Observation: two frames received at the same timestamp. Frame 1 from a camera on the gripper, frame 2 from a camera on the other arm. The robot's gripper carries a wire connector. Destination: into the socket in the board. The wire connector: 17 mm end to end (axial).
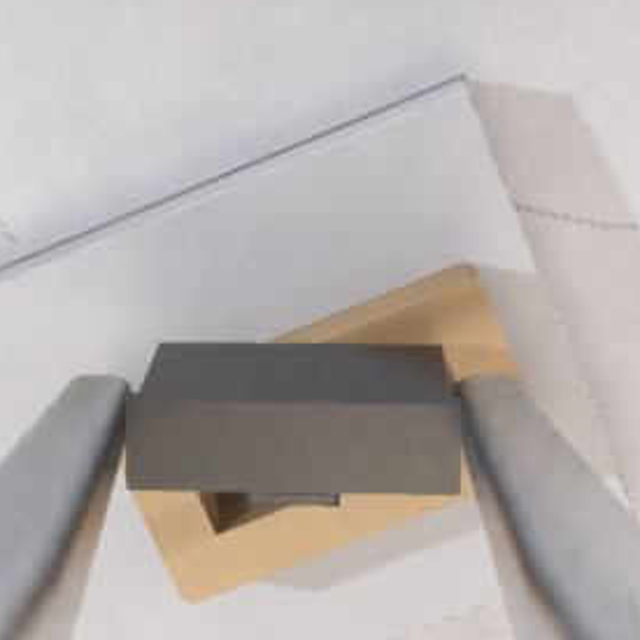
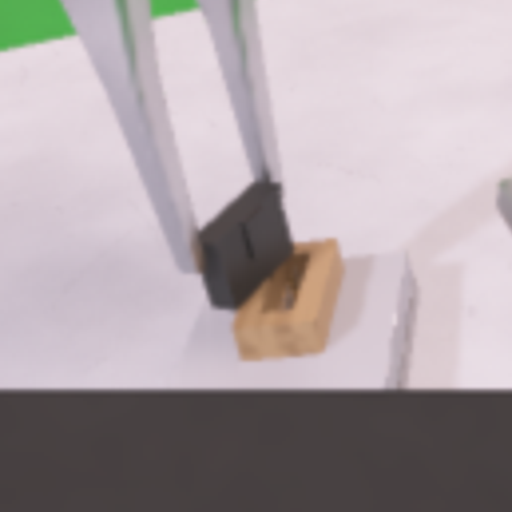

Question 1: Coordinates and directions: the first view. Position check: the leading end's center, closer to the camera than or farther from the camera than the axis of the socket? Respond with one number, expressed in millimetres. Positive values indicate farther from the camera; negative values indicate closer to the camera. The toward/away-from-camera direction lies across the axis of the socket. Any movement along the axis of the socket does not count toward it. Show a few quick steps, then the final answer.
The first view: leading end at x=300, y=380, socket at x=329, y=447
The second view: leading end at x=254, y=279, socket at x=286, y=281
Let g be the gap along the axis, d the offset away from the first view's camera, and s the offset to the right in the first view
s ≈ -2.3 mm
In the first view it looks -5.8 mm out along the axis: 0.32 g + 0.95 d + 0.02 s = -5.8
In the second view it looks 2.0 mm out along the axis: 0.89 g - 0.28 d + 0.37 s = 2.0
Solving: g = 1.2 mm, d = -6.5 mm
Final answer: -6.5
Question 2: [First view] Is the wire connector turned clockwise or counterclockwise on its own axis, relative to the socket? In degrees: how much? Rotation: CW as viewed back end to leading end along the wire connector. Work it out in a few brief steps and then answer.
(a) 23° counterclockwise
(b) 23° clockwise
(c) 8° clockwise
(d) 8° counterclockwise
Across its leading end, its midline runs from x=160, y=378 to x=441, y=381
Matched to the socket, that would run from x=172, y=429 to x=431, y=329
So it's rolled about 23° clockwise
Final answer: b
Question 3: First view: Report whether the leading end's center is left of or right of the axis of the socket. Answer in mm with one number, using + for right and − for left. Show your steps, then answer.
Leading end at x=300, y=380, socket at x=329, y=447
Gap along the axis ≈ 1.2 mm
Pushed straight in, it lands at x=300, y=376
Its miss has a component of 26.1 px left
Scale that way ≈ 11.55 px/mm
Offset = 26.1 / 11.55 = 2.3 mm
Final answer: -2.3
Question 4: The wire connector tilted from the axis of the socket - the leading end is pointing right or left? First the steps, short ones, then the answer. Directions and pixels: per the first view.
Leading end at x=300, y=380
10 mm back along its center line: x=296, y=418
If it were straight, that would be at x=301, y=415
The difference has a component of 5.2 px left
At about 12.54 px/mm, that's 5.2 / 12.54 = 0.4 mm
Its back end leans asin(0.4 / 10) = 2° that way, so its leading end points right
Final answer: right
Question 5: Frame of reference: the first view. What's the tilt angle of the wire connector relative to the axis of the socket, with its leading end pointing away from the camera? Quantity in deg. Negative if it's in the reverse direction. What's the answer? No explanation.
-1
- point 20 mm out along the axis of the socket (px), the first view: x=335, y=532
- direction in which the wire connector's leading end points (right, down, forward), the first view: [0.04, -0.26, 0.97]
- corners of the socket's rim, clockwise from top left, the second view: x=279, y=255, x=311, y=251, x=294, y=309, x=259, y=313
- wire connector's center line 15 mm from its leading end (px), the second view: x=237, y=219
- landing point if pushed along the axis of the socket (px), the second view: x=256, y=284
